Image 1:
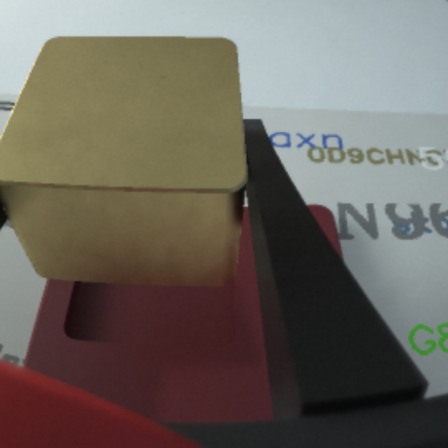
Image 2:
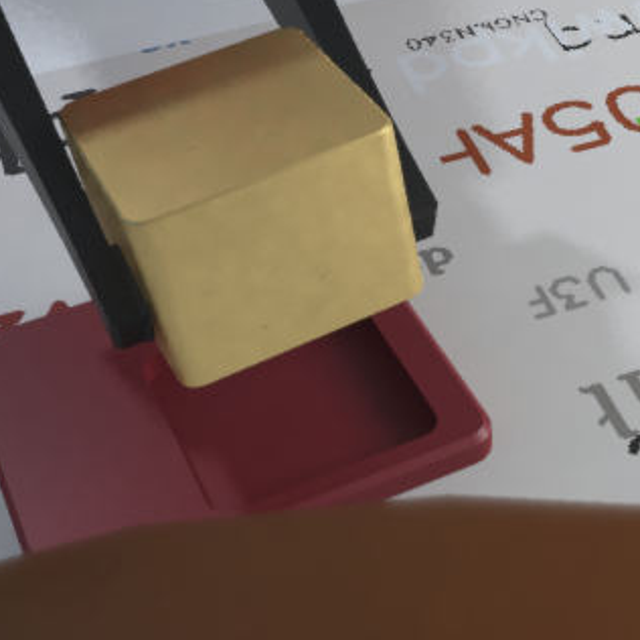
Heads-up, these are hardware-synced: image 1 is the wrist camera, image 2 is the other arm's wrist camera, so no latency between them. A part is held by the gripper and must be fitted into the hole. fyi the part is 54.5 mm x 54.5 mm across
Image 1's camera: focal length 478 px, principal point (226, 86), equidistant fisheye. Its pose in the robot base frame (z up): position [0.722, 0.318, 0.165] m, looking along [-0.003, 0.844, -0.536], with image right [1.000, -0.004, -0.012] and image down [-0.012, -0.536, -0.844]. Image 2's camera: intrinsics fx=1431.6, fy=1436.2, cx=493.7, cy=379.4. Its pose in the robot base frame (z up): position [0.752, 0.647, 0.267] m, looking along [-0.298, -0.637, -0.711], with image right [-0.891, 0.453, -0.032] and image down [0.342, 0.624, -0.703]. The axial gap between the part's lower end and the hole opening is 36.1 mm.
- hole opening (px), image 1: (153, 274)
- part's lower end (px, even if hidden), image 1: (139, 203)
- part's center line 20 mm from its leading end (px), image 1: (132, 156)
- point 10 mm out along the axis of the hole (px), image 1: (150, 257)
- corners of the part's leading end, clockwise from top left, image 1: (70, 137), (228, 140), (234, 285), (33, 276)
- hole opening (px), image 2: (287, 393)
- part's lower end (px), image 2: (264, 276)
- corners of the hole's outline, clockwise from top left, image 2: (138, 360), (350, 285), (444, 427), (213, 518)
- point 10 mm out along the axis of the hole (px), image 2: (281, 362)
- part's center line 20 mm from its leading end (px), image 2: (242, 199)
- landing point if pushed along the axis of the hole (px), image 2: (287, 393)
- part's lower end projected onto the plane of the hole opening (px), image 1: (154, 274)
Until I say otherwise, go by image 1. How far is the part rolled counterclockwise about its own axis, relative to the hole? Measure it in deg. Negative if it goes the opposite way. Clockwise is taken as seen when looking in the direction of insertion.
1
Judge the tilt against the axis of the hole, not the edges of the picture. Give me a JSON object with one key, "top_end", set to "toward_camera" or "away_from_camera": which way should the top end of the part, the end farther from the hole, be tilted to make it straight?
{"top_end": "away_from_camera"}
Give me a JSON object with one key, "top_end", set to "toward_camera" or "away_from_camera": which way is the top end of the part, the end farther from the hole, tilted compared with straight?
{"top_end": "toward_camera"}
